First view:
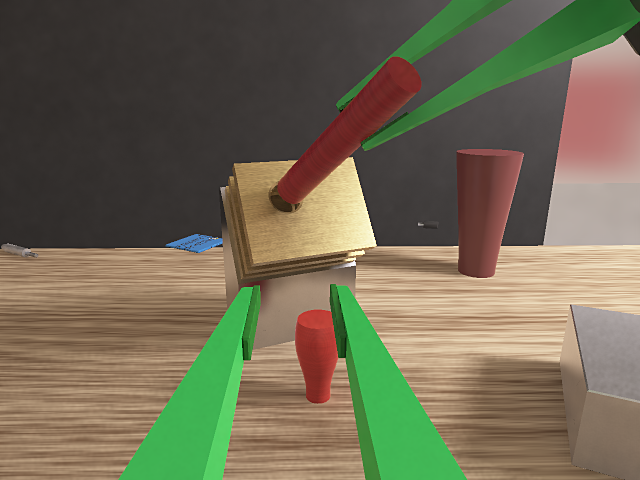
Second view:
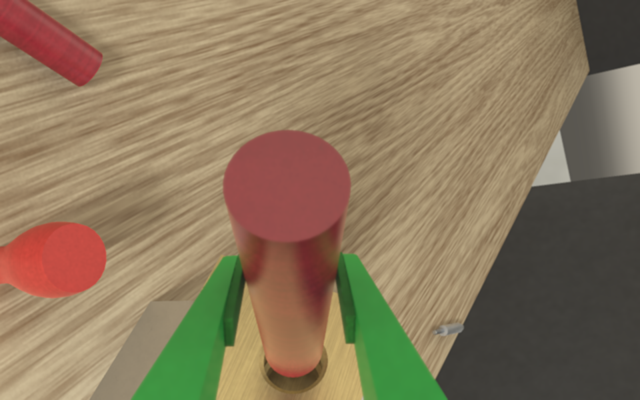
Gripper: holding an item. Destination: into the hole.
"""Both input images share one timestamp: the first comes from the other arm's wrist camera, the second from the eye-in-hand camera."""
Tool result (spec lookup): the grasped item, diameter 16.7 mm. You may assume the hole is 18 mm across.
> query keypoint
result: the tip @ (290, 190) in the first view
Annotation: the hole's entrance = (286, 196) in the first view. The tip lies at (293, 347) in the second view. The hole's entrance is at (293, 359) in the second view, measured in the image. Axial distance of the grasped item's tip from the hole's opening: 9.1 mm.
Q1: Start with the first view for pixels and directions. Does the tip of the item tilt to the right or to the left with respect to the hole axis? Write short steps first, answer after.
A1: Tip at (290, 190)
50 mm back along its center line: (339, 141)
If it were straight, that would be at (321, 145)
The difference has a component of 19.5 px to the right
At about 2.07 px/mm, that's 19.5 / 2.07 = 9.4 mm
Its tail end leans asin(9.4 / 50) = 11° that way, so its tip points to the left
Final answer: Left
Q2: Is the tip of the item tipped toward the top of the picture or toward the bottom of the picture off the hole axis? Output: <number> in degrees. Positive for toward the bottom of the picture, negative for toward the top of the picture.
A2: 5
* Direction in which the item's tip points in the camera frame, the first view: [-0.50, 0.37, 0.78]
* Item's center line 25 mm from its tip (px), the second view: (292, 324)
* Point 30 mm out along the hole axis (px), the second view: (295, 311)
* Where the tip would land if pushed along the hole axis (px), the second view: (292, 360)
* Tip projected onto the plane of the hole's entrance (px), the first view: (286, 196)
